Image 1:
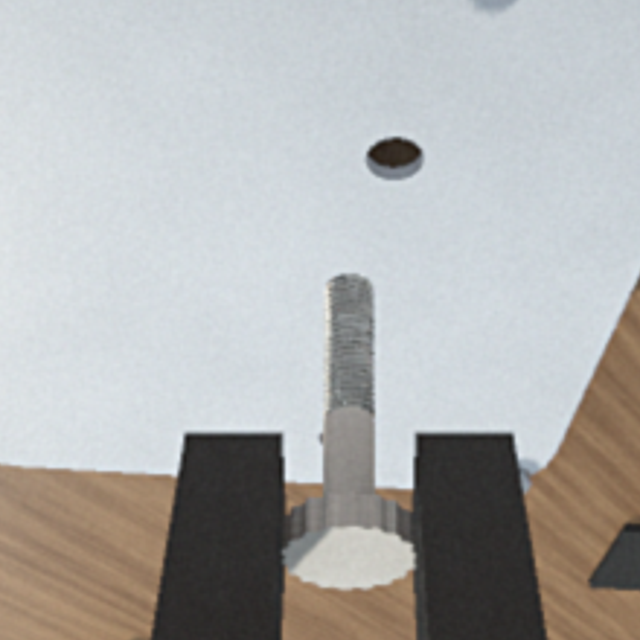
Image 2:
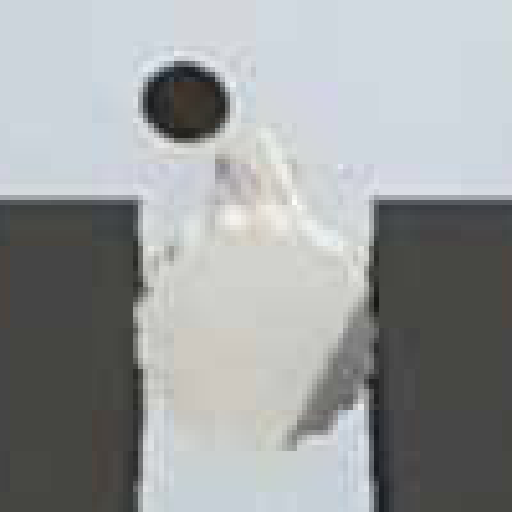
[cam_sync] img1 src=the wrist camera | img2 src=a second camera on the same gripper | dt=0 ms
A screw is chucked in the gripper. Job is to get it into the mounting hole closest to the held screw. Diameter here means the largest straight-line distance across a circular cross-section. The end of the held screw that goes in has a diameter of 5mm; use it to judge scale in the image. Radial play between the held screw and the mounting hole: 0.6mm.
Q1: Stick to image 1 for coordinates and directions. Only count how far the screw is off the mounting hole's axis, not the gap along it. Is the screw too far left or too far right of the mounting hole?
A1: left

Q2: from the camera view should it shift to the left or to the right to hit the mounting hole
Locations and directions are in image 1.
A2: to the right

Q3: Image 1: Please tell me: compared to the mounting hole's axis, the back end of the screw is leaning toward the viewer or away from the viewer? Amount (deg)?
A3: 0°

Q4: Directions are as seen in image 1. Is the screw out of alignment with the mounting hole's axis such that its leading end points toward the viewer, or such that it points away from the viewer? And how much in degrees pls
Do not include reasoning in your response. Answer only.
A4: 0°
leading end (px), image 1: [349, 287]
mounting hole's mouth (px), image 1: [394, 159]
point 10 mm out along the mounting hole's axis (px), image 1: [396, 230]
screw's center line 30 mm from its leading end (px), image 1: [349, 553]
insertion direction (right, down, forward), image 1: [0.00, -0.86, 0.51]
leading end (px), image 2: [255, 165]
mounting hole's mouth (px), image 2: [184, 106]
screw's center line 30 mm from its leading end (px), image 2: [255, 335]
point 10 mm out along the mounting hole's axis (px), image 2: [180, 145]
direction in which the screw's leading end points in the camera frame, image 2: [0.00, -0.33, 0.94]
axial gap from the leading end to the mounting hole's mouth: 17 mm
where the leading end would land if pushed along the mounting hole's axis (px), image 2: [255, 97]
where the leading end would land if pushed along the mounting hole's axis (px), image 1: [349, 163]
